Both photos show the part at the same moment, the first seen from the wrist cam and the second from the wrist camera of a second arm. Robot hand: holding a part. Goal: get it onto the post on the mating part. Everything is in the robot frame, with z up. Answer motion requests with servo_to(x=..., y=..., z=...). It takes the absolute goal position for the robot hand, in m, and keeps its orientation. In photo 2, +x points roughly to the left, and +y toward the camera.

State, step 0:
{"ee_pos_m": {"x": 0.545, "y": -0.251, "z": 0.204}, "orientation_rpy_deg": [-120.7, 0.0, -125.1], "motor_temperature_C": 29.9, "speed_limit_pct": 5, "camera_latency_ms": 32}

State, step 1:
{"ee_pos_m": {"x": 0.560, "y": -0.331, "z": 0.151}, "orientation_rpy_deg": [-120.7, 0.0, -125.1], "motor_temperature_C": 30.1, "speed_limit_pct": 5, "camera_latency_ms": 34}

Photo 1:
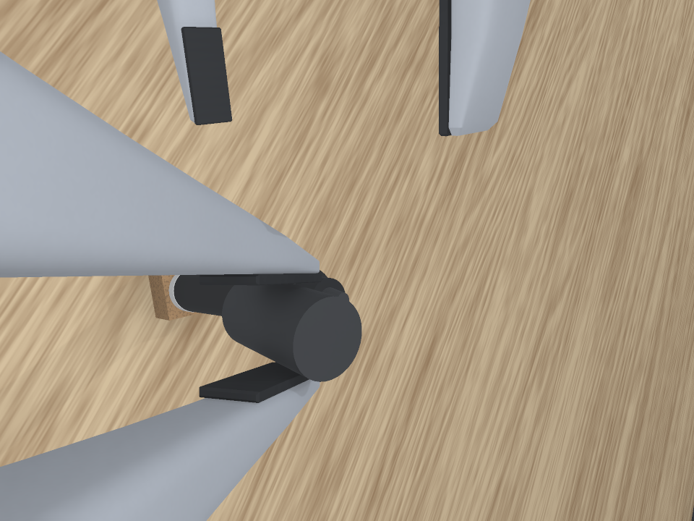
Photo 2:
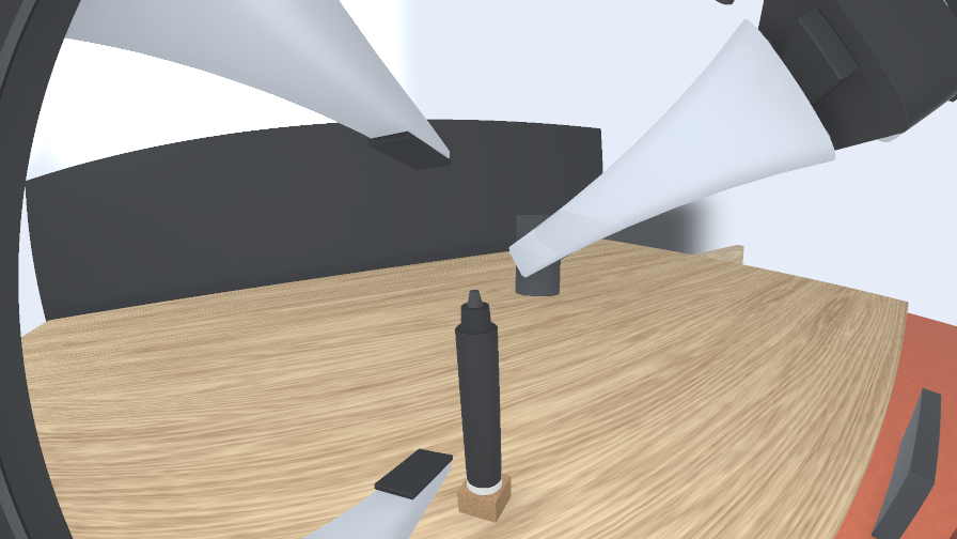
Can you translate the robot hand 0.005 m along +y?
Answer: servo_to(x=0.560, y=-0.326, z=0.151)
